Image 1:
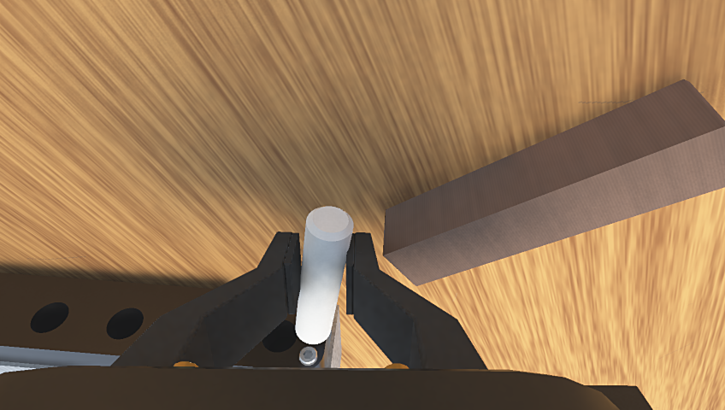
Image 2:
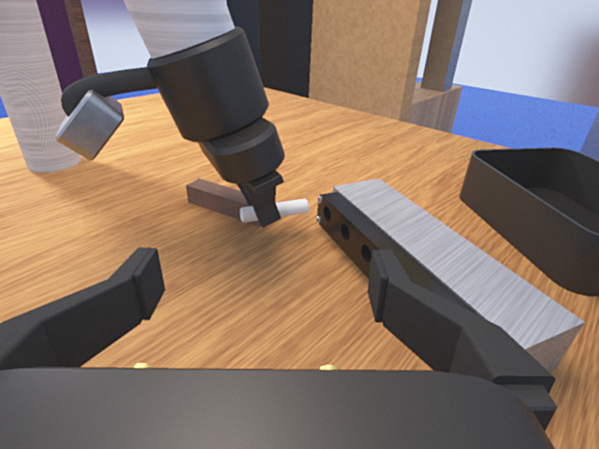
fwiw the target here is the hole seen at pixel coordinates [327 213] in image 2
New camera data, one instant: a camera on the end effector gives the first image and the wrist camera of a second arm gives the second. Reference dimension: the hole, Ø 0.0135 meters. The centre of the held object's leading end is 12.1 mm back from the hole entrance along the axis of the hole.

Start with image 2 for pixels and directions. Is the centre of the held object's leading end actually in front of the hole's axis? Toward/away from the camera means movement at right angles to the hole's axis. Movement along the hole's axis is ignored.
no
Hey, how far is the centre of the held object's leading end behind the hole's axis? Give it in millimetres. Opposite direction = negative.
10.6
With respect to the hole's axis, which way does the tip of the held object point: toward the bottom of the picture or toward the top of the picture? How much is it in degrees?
down, 3 degrees
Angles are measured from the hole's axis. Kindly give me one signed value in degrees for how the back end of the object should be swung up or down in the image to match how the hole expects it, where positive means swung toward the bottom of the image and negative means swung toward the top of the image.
+3°
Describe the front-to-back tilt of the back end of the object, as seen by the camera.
Leaning away from the camera
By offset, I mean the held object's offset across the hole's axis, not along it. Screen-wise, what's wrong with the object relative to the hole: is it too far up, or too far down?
It's too far up on the screen.
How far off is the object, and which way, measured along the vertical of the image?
9.9 mm toward the top
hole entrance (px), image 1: (279,335)
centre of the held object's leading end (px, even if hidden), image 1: (313,329)
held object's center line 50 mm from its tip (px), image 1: (327,238)
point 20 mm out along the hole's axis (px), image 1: (272,308)
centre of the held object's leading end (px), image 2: (307,205)
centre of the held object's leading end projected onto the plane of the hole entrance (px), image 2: (319,203)
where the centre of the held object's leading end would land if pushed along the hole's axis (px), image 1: (315,345)
